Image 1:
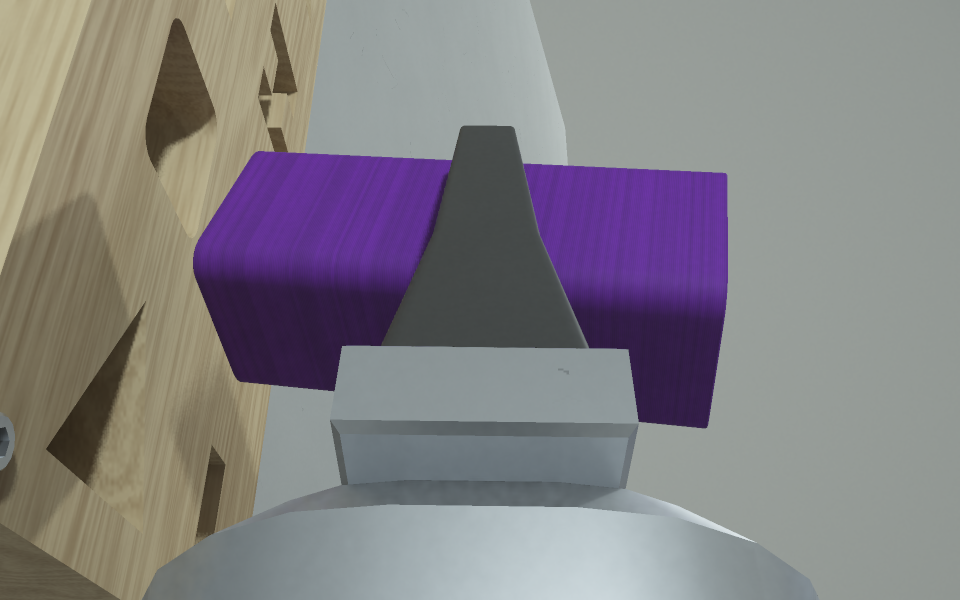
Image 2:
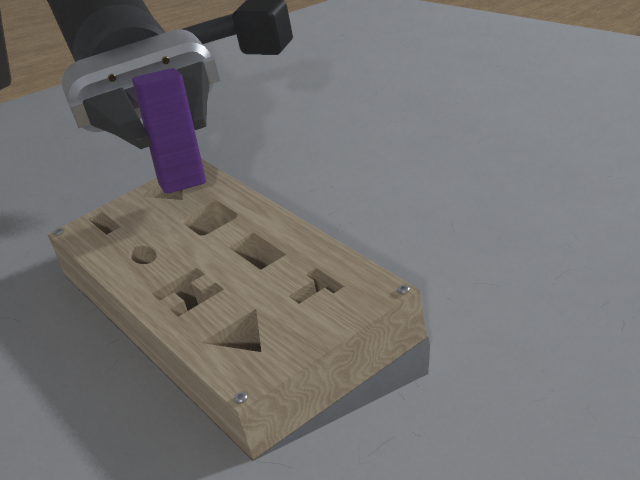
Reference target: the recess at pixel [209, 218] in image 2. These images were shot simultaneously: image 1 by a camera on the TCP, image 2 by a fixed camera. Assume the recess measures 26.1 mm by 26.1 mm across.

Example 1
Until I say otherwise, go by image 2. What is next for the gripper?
Tilt the grasped piece's tail end 3 degrees left and 11 degrees toward the camera, pivoting on its tip. Roll it 16 degrees counterclockwise, as seen from its tail end. Move the grasped piece 9 mm right and 24 mm toward the camera. Then push it straight in.

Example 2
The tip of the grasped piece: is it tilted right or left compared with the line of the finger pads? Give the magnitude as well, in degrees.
Left, 5 degrees
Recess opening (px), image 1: (185,131)
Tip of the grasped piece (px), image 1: (250,266)
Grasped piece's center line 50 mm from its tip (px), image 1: (610,293)
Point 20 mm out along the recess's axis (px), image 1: (314,132)
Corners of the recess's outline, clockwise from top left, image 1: (176,5), (219,123), (193,248), (140,141)
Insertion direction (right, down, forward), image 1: [-1.00, -0.01, 0.01]
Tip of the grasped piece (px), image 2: (182,182)
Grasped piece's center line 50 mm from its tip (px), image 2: (162,99)
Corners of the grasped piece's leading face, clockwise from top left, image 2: (157,182), (198,171), (207,182), (165,194)
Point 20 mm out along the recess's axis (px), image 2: (200,188)
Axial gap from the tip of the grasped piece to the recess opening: 14 mm
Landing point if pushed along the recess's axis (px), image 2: (188,202)
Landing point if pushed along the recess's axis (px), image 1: (151,265)

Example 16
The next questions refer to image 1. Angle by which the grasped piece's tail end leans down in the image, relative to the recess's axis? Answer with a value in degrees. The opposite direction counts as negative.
2

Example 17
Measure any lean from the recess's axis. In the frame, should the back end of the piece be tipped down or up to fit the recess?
up
